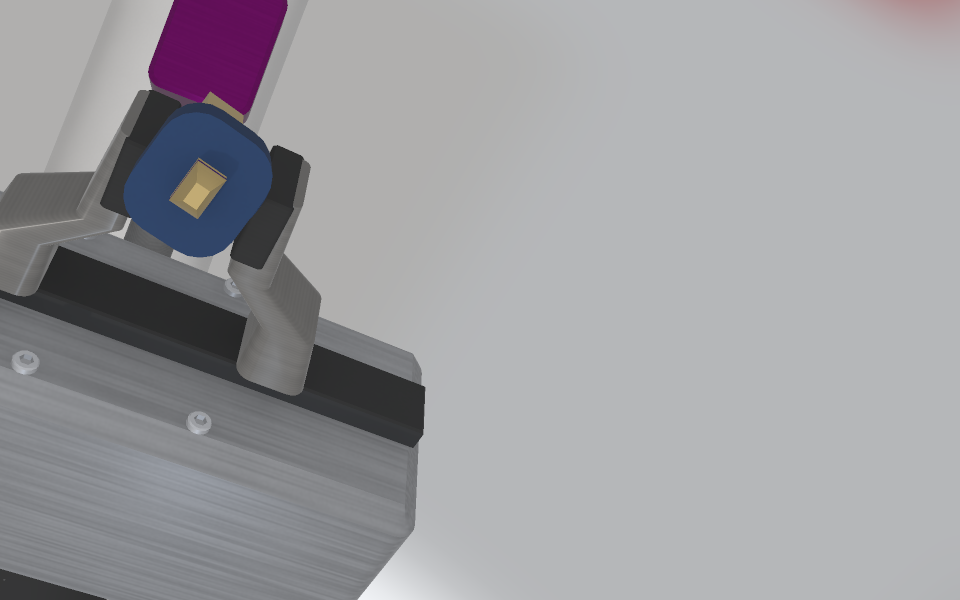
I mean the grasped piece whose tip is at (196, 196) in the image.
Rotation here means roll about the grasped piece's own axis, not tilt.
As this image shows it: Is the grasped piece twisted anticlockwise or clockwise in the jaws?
clockwise
